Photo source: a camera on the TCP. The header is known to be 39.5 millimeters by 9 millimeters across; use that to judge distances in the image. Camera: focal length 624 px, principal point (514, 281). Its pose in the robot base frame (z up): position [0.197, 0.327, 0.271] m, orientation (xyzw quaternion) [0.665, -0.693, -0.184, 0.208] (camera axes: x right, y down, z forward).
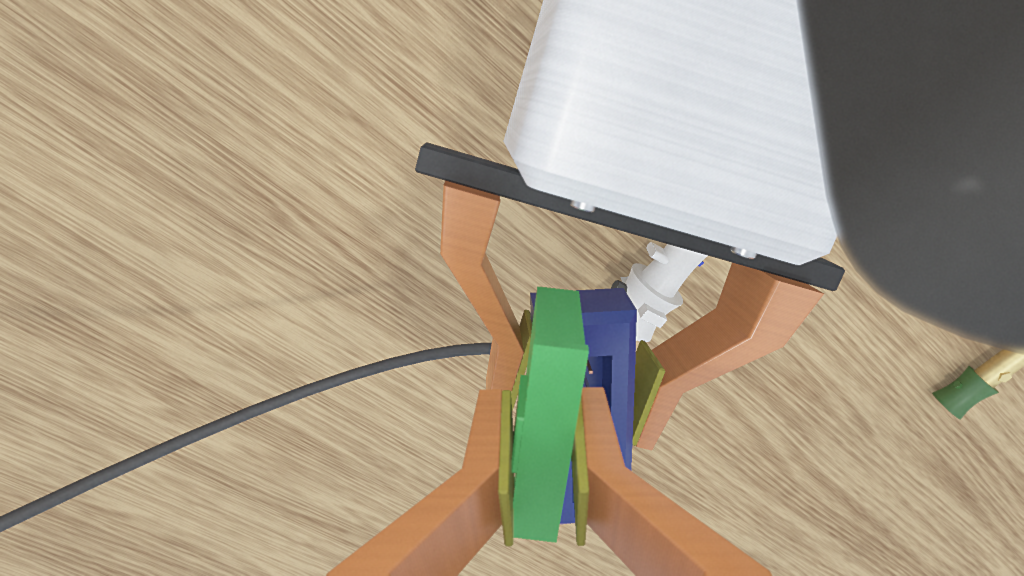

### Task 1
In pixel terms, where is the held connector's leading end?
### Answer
(546, 371)
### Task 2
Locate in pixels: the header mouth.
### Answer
(591, 432)
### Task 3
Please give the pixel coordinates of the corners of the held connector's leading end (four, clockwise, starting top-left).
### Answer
(537, 285), (578, 290), (554, 448), (517, 443)
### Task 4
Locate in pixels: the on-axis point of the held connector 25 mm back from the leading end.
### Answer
(545, 441)
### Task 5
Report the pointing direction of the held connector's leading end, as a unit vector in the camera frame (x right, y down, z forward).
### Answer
[0.05, -0.37, 0.93]
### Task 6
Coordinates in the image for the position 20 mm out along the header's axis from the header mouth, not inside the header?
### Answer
(608, 488)
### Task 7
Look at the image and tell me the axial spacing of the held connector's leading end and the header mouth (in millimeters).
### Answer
4 mm
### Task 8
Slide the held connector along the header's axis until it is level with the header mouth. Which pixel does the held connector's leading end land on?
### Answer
(544, 361)
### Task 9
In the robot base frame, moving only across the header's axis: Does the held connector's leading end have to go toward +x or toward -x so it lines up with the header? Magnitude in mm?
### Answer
-x, 19 mm
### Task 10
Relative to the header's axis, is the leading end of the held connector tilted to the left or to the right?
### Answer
Right
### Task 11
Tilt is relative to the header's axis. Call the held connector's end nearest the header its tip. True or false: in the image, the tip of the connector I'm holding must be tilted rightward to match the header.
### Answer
False
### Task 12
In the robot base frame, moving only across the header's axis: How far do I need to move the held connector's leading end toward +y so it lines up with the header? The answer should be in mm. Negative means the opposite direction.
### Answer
-11
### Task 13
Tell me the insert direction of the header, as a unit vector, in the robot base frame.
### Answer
[-0.21, 0.02, -0.98]
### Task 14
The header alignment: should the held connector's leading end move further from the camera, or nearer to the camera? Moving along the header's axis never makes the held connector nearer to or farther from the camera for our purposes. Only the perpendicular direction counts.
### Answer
Further
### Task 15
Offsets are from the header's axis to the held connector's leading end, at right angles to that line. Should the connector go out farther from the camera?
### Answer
Yes
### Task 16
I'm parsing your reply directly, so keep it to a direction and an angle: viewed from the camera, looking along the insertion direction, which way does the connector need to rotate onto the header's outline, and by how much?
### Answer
counterclockwise 8°
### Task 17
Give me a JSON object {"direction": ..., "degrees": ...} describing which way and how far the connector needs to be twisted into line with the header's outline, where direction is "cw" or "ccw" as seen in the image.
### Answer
{"direction": "ccw", "degrees": 8}
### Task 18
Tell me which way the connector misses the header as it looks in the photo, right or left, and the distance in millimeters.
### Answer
Left, 6 millimeters
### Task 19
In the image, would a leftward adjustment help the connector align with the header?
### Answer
No
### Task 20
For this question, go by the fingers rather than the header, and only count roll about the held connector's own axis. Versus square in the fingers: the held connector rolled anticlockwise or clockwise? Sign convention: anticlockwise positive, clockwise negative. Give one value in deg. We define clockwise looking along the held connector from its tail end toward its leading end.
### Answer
-8
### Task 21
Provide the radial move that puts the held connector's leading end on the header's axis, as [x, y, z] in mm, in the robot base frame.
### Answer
[-18.8, -10.7, 3.8]
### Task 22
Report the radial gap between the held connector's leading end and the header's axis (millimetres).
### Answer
22 mm
